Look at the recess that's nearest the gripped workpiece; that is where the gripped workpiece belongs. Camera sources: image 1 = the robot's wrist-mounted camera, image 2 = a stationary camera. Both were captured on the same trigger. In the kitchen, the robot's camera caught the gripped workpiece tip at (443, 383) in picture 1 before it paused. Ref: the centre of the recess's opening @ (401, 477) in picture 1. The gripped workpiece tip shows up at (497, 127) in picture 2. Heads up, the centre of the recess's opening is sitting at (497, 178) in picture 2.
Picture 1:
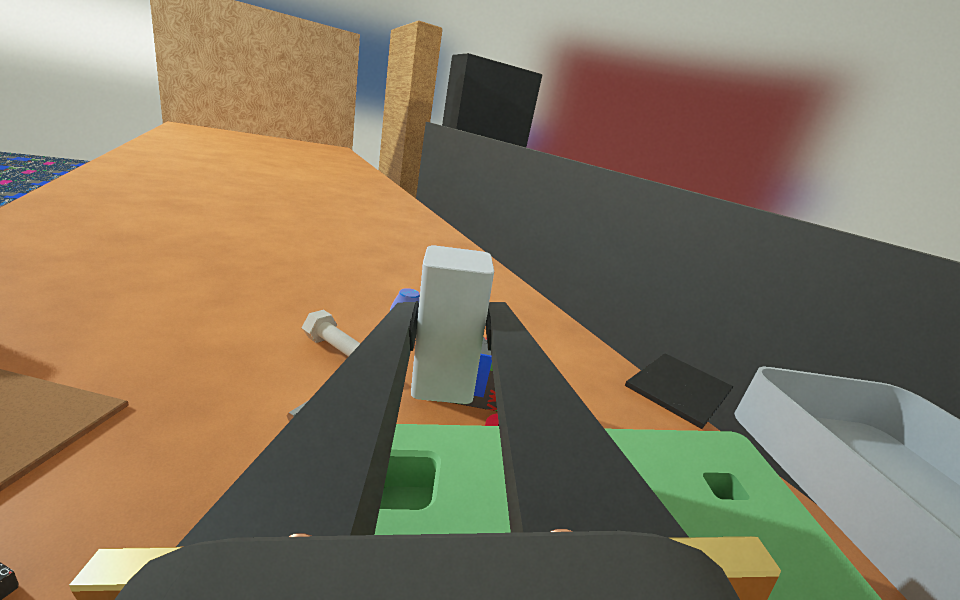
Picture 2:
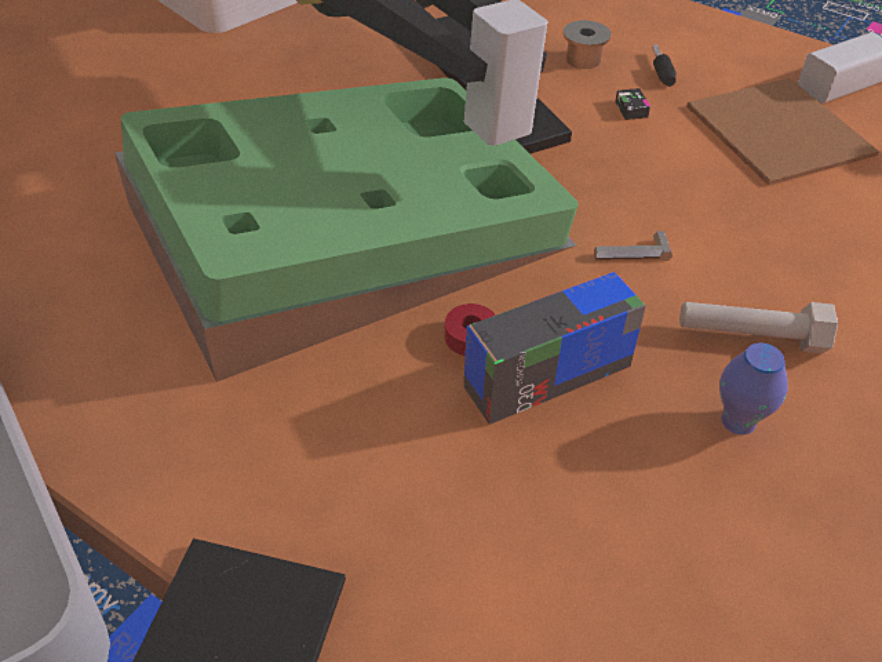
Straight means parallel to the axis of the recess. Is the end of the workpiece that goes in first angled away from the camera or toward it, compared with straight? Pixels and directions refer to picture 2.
away

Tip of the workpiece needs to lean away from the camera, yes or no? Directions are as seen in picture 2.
No

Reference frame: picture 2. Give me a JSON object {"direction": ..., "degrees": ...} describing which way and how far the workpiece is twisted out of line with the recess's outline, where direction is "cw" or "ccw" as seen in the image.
{"direction": "ccw", "degrees": 3}

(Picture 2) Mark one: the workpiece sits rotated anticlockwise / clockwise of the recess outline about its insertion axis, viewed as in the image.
anticlockwise

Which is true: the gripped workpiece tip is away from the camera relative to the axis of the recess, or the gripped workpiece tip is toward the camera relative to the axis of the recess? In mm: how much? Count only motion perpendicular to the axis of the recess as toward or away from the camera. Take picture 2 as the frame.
Toward, 20.0 mm

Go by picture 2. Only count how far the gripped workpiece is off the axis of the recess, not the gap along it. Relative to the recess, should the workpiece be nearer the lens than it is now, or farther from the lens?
Farther

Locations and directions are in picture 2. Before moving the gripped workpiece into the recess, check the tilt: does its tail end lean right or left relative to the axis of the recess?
Left
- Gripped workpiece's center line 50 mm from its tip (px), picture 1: (458, 266)
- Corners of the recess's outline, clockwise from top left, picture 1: (376, 452), (437, 453), (430, 506), (358, 504)
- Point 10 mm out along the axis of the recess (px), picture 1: (399, 458)
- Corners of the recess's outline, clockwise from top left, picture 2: (460, 167), (505, 159), (534, 189), (488, 198)
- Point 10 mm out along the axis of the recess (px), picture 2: (501, 161)
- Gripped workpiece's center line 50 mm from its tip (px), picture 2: (509, 22)
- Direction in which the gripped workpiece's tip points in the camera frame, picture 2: [-0.05, 0.70, 0.71]
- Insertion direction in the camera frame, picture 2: [-0.17, 0.73, 0.66]
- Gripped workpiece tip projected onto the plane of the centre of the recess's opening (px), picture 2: (481, 197)
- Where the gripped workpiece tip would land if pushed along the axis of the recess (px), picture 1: (444, 456)
